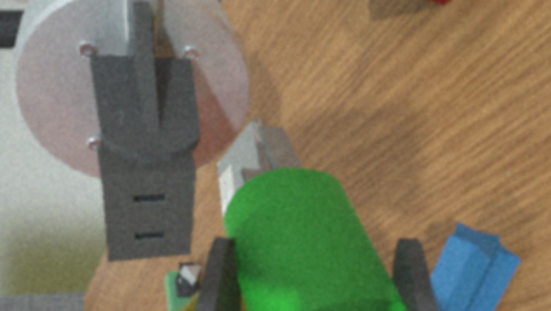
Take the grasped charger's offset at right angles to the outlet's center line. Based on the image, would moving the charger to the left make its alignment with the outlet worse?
No

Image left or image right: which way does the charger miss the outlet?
Image right

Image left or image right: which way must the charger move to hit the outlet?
Image left

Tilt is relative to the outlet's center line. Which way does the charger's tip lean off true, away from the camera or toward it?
Toward

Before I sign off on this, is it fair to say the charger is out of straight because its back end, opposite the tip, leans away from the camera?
Yes

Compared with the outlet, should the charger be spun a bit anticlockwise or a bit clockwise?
anticlockwise

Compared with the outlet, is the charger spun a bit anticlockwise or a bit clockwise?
clockwise

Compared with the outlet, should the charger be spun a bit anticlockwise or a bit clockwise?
anticlockwise

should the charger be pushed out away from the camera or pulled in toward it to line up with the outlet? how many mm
pushed out away from the camera, 15.5 mm

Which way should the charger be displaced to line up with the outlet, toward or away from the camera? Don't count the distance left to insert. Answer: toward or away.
away

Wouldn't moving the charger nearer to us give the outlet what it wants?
No

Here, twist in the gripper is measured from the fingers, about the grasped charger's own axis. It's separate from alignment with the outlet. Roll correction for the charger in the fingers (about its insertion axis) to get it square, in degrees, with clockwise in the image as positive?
-23°

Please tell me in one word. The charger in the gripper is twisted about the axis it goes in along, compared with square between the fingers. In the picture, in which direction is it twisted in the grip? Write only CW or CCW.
CW

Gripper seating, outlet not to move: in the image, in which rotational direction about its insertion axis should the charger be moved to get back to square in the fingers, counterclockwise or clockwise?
Counterclockwise
